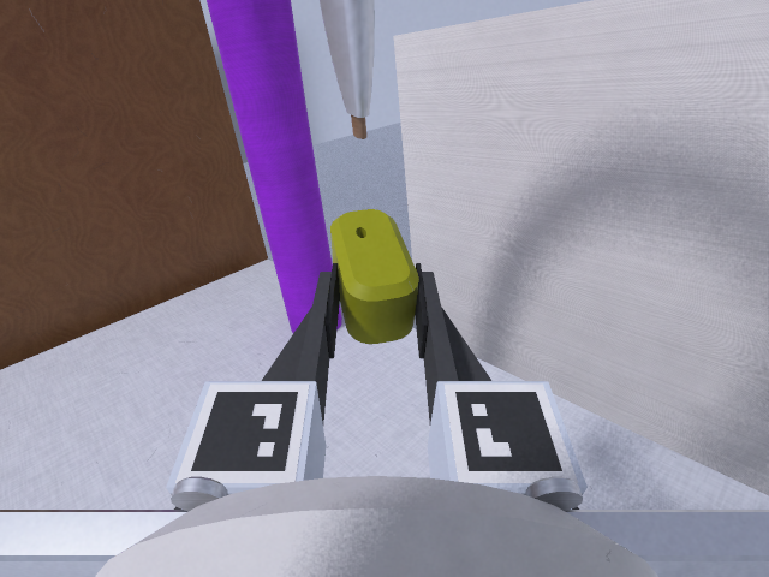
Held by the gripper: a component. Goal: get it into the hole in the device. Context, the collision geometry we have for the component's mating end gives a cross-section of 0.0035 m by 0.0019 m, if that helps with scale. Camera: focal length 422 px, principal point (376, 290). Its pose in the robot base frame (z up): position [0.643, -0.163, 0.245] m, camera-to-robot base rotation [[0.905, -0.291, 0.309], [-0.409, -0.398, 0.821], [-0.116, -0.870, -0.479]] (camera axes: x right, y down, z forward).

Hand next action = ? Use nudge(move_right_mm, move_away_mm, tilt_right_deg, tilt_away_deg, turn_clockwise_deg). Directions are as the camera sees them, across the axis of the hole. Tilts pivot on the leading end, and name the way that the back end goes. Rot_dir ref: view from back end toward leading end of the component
nudge(0.0, -1.2, 5, 1, 30)
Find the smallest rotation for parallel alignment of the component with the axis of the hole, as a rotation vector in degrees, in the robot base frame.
[1, 5, 2]
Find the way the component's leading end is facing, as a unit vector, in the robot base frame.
[0.09, 0.30, -0.95]
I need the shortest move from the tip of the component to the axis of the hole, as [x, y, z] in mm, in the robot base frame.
[-0.5, -1.0, -0.3]
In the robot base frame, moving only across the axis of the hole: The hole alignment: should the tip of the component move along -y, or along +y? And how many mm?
1.0 mm -y
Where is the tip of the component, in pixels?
(360, 135)
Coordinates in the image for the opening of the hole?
(361, 232)
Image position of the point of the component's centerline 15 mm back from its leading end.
(351, 50)
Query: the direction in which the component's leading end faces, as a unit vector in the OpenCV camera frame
[0.07, 0.68, 0.73]
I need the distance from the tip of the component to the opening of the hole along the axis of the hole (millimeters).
22.3
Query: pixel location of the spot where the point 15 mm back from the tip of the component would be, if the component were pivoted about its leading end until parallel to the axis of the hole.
(359, 49)
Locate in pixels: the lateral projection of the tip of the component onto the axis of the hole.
(360, 138)
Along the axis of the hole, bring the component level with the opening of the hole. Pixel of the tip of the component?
(361, 229)
